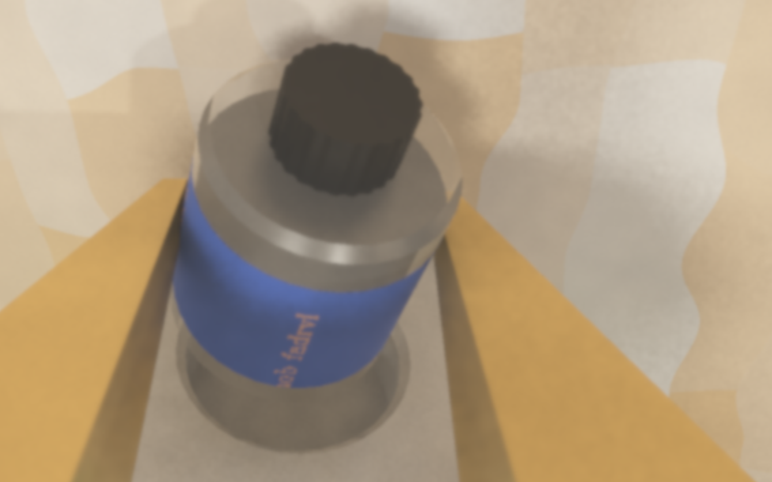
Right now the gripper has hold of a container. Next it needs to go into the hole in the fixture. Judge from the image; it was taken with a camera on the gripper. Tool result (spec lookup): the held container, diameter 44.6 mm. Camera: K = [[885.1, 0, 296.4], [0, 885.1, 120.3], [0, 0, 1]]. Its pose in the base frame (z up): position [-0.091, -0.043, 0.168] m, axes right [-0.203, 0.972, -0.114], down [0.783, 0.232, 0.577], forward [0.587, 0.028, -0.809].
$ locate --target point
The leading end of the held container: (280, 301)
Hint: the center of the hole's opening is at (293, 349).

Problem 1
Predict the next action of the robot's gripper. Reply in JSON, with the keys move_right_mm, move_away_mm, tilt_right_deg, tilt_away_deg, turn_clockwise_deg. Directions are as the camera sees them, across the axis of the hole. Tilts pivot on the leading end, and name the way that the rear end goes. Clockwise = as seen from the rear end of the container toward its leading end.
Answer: {"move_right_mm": 3.9, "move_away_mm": 0.4, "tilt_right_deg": -8, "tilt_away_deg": 9, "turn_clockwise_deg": 0}
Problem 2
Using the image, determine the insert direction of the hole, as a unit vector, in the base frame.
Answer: [0.99, 0.13, 0.00]
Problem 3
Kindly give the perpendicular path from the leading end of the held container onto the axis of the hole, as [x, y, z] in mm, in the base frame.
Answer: [-0.5, 3.9, -0.6]
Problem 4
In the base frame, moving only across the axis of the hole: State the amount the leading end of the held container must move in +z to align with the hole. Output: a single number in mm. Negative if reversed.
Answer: -0.6
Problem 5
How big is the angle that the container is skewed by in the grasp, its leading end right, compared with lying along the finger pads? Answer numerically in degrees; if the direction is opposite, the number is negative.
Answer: -10
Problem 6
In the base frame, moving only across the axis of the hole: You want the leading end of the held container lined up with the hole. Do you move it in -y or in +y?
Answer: +y
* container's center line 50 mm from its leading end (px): (337, 136)
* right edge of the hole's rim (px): (400, 361)
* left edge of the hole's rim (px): (187, 337)
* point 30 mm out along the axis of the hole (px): (305, 246)
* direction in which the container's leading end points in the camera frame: [-0.20, 0.68, 0.71]
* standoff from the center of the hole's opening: 14.5 mm
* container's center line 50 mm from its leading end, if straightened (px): (300, 98)
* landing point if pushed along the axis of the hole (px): (275, 348)
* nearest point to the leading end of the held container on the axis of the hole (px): (299, 302)
